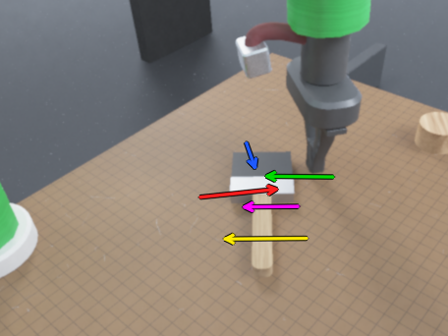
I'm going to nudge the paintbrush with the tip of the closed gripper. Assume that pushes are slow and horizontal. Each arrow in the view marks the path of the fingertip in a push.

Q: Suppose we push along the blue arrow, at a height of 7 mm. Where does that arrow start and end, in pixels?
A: From (246, 142) to (254, 167)

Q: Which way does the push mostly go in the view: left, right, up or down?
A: down

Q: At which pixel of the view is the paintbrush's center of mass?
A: (262, 193)

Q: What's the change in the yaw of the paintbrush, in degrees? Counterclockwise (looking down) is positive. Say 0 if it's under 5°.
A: 0
